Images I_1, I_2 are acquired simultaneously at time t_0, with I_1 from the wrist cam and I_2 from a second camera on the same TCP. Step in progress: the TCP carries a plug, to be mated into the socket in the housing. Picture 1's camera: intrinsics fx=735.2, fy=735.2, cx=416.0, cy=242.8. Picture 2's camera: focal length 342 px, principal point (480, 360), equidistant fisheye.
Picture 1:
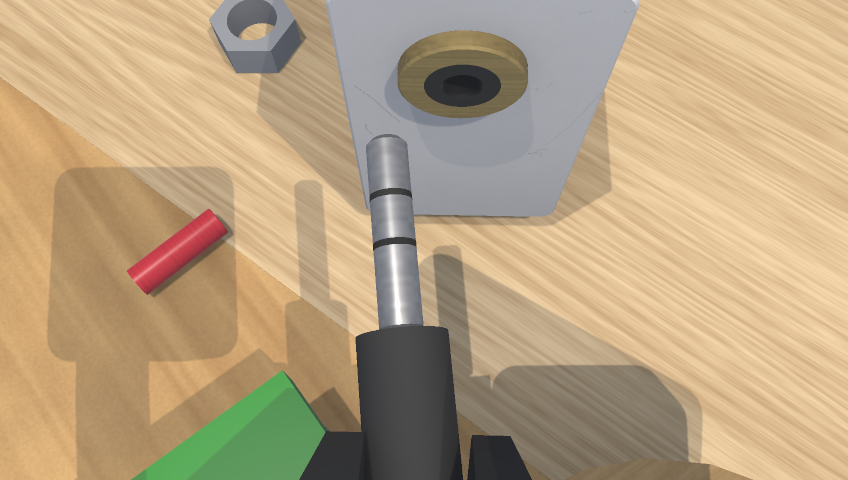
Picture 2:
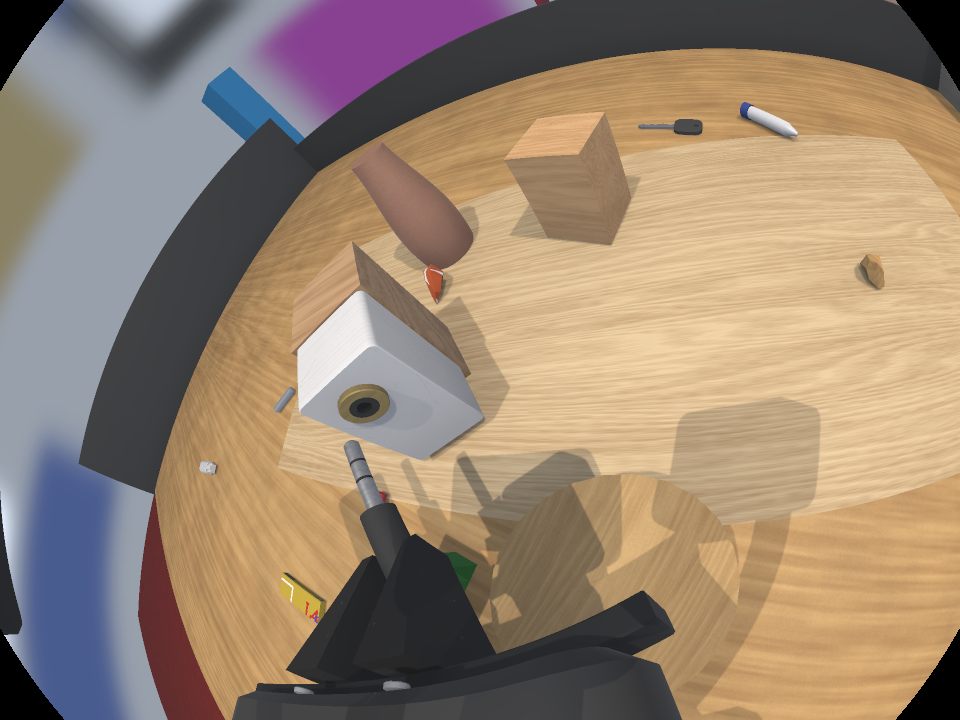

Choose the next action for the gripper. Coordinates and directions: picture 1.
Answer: Tilt the plug's tail end 6 deg left and 4 deg to the near side, pivoting on its tip. Move the plug 11.6 mm right and 1.1 mm to the near side. Then slide it straight in.
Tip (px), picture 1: (386, 140)
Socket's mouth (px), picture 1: (462, 86)
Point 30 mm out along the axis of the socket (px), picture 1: (461, 269)
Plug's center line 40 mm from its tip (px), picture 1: (407, 406)
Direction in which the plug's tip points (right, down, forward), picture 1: [-0.09, -0.96, 0.27]
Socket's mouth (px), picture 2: (364, 407)
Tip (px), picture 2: (350, 443)
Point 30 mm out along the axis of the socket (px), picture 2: (381, 477)
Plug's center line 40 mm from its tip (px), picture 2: (389, 538)
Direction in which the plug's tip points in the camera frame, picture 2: [-0.50, -0.64, 0.58]
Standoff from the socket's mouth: 9.1 mm
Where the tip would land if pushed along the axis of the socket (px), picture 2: (347, 424)
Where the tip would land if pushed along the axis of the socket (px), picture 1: (388, 88)
